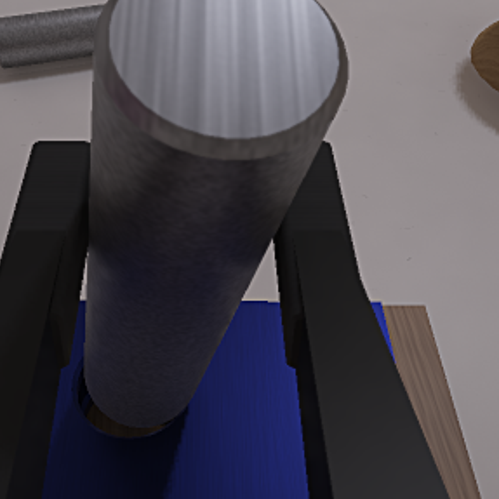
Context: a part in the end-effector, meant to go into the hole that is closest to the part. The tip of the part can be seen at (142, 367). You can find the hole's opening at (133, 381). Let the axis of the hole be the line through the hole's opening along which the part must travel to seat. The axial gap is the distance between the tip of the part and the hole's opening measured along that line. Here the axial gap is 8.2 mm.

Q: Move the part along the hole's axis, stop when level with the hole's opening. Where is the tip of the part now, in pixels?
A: (143, 387)
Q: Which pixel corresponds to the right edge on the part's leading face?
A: (192, 362)
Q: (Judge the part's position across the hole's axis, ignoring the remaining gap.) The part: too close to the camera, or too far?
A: Too close
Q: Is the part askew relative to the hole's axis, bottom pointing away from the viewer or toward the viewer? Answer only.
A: Away
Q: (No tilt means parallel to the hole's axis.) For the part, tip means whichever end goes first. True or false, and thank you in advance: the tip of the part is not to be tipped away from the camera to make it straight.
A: True
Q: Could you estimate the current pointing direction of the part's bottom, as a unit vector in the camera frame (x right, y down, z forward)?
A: [-0.13, 0.57, 0.81]
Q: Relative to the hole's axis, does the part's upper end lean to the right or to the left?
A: Right
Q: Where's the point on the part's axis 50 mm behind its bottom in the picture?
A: (160, 295)
